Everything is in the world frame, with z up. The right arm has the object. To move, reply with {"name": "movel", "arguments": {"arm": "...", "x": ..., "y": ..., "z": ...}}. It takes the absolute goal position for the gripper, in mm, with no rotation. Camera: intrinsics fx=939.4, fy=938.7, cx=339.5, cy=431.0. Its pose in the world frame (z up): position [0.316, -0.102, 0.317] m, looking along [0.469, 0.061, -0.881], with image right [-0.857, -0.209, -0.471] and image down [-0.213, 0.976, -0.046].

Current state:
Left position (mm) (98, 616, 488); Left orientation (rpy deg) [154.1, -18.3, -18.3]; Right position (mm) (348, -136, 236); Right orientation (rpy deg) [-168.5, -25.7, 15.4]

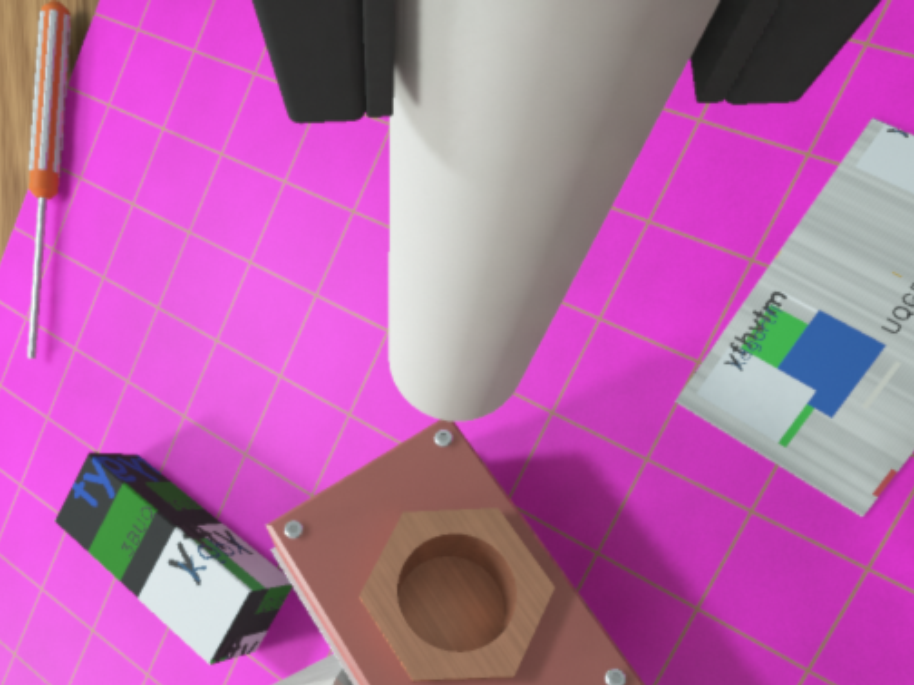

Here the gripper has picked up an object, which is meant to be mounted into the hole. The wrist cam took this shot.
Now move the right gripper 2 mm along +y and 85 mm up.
{"name": "movel", "arguments": {"arm": "right", "x": 348, "y": -134, "z": 321}}
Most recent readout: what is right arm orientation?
[-168.5, -25.7, 15.4]
